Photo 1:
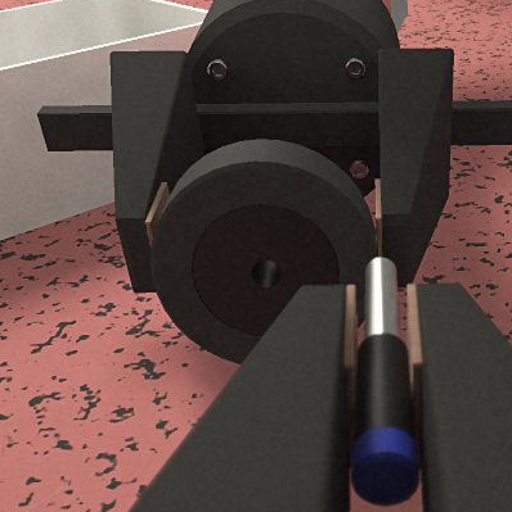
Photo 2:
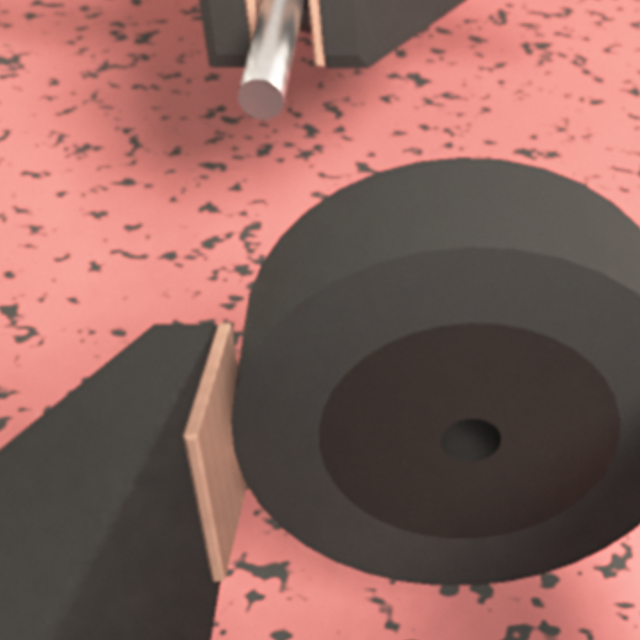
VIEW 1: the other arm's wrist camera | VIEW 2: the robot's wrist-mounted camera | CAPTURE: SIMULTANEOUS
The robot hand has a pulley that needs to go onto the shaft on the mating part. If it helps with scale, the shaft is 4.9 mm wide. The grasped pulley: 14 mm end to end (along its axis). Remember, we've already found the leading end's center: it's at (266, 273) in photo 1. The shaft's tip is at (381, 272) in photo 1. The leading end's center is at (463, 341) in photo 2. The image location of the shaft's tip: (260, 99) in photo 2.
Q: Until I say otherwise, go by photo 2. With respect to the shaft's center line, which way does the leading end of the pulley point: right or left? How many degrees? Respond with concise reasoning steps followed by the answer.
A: Leading end at (463, 341)
10 mm back along its center line: (468, 408)
If it were straight, that would be at (463, 410)
The difference has a component of 4.3 px right
At about 10.52 px/mm, that's 4.3 / 10.52 = 0.4 mm
Its back end leans asin(0.4 / 10) = 2° that way, so its leading end points left
=> left, 2°

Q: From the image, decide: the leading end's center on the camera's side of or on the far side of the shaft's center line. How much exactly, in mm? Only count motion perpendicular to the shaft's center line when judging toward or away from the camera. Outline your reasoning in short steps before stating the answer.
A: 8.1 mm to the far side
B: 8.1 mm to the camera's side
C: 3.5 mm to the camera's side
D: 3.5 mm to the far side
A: Photo 2: leading end at (463, 341), shaft at (260, 99)
Photo 1: leading end at (266, 273), shaft at (381, 272)
Let g be the gap along the axis, d the offset away from photo 2's camera, and s the offset to the right in photo 2
s ≈ 23.3 mm
In photo 2 it looks 17.2 mm out along the axis: 0.52 g + 0.84 d - 0.14 s = 17.2
In photo 1 it looks 0.0 mm out along the axis: 0.4 g - 0.9 d - 0.14 s = 0.0
Solving: g = 26.3 mm, d = 8.1 mm
=> A

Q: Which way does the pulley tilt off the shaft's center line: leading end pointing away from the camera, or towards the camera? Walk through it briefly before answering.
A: If it were straight, the pulley would be seen about 41° from end-on
It's seen about 40° from end-on
Its back end leans 41 - 40 = 1° towards the camera, so its leading end points away from the camera
=> away

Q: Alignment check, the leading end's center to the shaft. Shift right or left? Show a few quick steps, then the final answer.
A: Leading end at (463, 341), shaft at (260, 99)
Gap along the axis ≈ 26.6 mm
Pushed straight on, it lands at (462, 190)
Its miss has a component of 209.9 px right
Scale that way ≈ 9.0 px/mm
Offset = 209.9 / 9.0 = 23.3 mm
=> left
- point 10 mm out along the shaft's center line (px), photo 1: (380, 247)
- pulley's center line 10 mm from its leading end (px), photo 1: (269, 252)
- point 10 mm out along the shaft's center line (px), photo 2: (249, 149)
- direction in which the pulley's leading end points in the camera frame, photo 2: [-0.09, -0.70, 0.71]
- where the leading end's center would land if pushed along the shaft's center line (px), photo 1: (248, 340)
